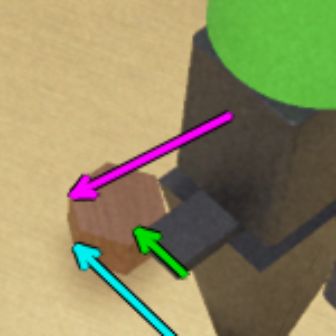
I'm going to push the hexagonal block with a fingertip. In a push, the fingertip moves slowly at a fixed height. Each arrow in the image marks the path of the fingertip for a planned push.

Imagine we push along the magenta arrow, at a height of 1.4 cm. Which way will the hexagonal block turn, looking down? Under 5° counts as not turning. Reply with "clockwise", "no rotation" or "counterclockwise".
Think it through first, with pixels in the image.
The push goes from (228, 116) to (74, 194).
In the image, it goes mostly left.
The center of mass is at (116, 218). Projected to the push's height, it's at (117, 210).
The push's line passes above the center of mass.
Pushing left, above the center of mass, turns it counterclockwise.
Answer: counterclockwise
